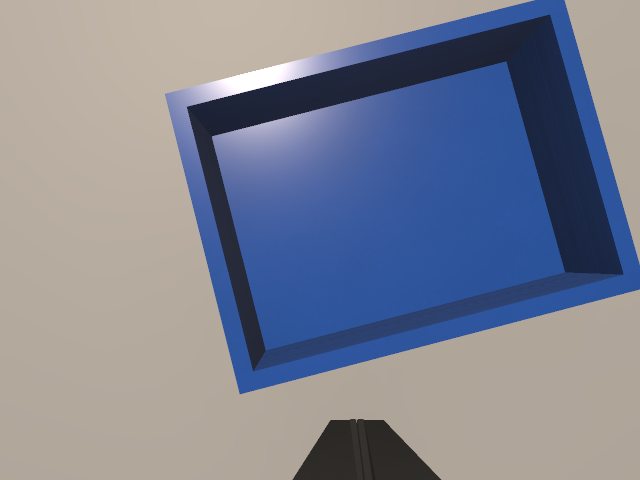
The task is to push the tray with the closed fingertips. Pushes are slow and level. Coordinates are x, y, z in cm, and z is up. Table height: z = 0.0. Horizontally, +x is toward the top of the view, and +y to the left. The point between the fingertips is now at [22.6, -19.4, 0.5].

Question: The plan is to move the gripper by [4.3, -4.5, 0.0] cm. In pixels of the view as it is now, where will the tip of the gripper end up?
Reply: [525, 264]

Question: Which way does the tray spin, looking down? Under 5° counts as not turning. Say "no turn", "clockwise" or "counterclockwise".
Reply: counterclockwise
